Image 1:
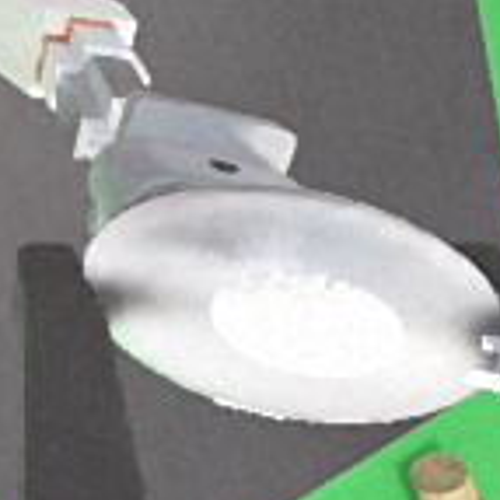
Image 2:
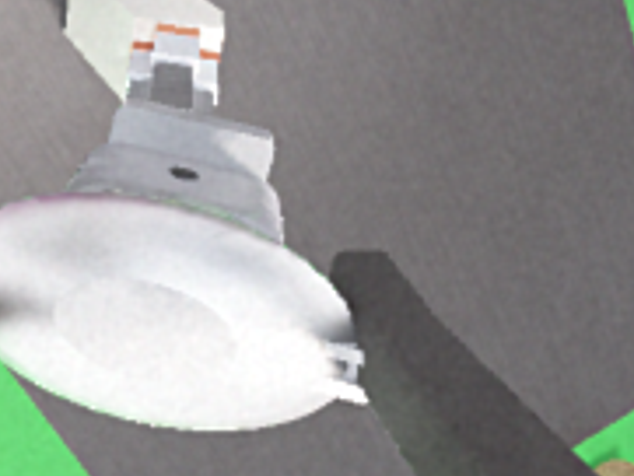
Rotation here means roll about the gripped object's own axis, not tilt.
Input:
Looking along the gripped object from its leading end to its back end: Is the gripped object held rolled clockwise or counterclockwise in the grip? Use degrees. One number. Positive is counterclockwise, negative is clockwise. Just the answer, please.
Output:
+12
